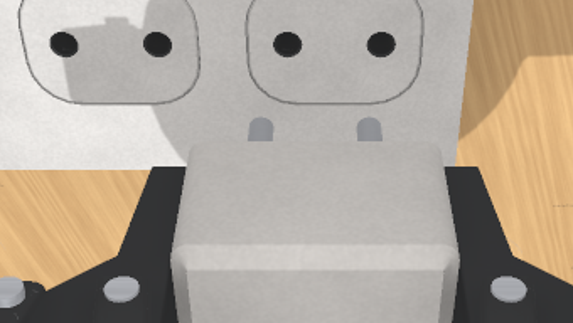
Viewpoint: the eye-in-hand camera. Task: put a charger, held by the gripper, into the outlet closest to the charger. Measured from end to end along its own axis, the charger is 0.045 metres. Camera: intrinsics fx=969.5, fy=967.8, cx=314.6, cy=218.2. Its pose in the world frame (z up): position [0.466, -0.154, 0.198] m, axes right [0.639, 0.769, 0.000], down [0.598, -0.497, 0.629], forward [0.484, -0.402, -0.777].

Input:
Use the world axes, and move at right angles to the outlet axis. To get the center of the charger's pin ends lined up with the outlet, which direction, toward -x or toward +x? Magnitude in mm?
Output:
3.4 mm +x
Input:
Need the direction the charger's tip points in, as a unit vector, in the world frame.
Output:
[0.00, 0.00, -1.00]
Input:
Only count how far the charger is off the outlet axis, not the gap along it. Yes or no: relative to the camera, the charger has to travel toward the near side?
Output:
No
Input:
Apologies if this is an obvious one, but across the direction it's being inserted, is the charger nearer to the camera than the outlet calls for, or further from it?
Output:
nearer
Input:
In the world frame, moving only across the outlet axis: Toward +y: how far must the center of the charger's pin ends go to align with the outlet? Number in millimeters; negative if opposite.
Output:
2.3
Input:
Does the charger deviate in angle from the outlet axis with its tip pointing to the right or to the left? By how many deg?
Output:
0°
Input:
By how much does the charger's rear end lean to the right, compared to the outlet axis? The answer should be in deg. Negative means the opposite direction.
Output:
0
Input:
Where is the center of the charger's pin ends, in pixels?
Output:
(315, 125)
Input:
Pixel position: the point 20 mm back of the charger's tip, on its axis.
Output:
(315, 194)
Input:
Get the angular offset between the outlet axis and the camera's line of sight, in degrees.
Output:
29
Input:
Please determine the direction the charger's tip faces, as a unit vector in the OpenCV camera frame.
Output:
[0.00, -0.63, 0.78]
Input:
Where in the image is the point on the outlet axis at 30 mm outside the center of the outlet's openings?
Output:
(336, 126)
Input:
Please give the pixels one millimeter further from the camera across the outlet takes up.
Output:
4.4
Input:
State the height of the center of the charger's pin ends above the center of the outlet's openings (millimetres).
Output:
31.5
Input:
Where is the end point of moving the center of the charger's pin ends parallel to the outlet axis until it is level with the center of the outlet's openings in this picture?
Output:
(315, 39)
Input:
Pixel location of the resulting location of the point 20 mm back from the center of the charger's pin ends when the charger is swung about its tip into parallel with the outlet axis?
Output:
(315, 194)
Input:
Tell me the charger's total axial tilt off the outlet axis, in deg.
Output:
0
